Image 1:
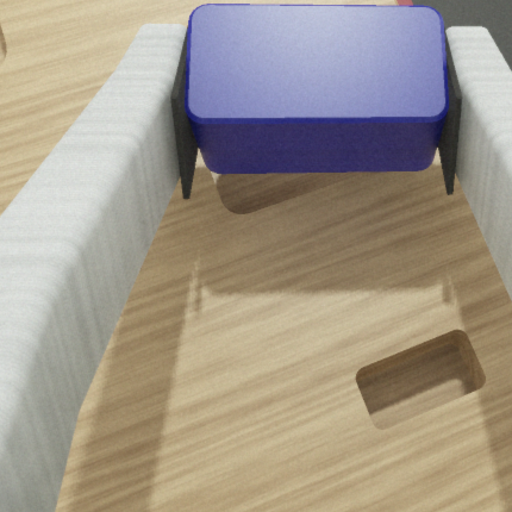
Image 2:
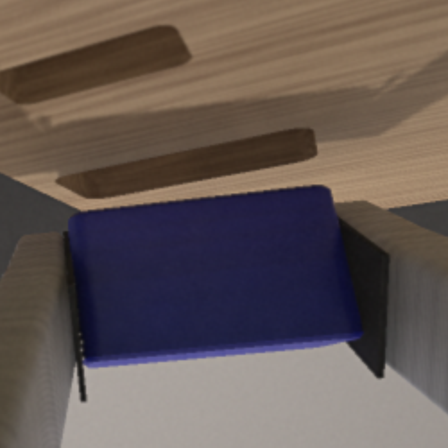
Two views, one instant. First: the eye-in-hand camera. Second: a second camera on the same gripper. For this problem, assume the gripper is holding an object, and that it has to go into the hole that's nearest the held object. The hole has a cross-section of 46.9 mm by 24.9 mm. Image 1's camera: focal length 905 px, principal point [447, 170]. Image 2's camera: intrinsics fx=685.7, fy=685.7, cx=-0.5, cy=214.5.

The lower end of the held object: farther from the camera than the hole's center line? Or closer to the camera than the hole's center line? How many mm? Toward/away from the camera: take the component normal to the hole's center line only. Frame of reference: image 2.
2.0 mm closer
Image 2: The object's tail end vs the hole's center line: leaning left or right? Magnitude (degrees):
1 degree right
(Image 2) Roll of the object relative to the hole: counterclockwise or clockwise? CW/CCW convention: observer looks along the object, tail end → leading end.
Clockwise
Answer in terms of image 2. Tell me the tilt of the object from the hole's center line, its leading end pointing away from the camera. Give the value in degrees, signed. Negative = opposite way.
3
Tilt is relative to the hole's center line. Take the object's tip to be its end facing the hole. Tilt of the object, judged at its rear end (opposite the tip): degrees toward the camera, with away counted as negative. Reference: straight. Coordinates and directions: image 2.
3°
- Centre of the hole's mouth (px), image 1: [317, 131]
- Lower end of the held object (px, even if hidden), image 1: [320, 119]
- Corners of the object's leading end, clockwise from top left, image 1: [210, 71], [425, 71], [431, 168], [207, 172]
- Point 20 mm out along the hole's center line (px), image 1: [316, 85]
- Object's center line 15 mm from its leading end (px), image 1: [319, 87]
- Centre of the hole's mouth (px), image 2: [184, 168]
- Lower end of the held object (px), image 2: [189, 214]
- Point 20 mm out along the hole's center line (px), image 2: [199, 271]
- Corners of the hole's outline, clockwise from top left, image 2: [47, 179], [313, 124], [318, 158], [90, 201]
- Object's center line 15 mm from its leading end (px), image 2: [202, 293]
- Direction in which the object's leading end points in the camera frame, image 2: [-0.08, -0.96, 0.27]
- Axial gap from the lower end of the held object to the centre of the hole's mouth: 9.4 mm
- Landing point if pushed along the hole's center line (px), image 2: [182, 166]
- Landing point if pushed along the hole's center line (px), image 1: [320, 140]
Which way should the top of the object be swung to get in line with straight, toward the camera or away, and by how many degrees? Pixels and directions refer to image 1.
Away from the camera, 4°
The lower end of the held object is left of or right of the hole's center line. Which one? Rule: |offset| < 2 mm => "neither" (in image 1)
neither
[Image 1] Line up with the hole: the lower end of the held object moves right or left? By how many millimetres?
0.7 mm left
